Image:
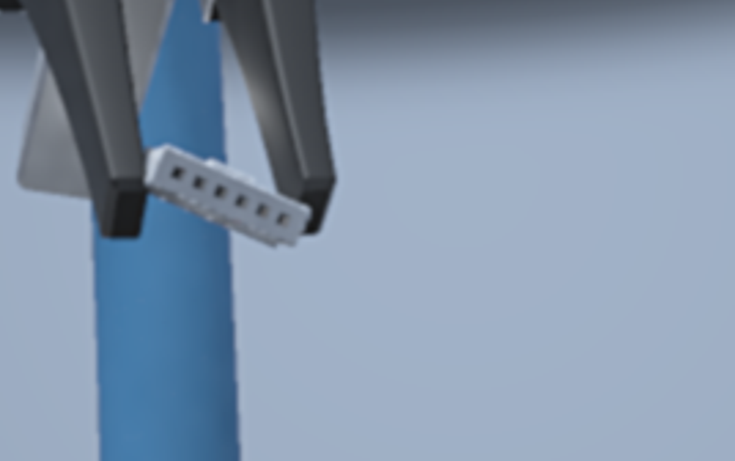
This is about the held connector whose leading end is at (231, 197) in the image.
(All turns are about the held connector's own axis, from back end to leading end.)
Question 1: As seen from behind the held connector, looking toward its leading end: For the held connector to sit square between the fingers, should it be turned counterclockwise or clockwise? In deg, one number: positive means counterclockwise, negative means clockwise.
-24
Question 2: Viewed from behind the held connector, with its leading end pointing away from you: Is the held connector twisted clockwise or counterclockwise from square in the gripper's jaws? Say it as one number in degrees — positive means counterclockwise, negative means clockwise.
24
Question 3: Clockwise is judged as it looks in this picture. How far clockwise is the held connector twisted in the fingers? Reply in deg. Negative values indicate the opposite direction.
24
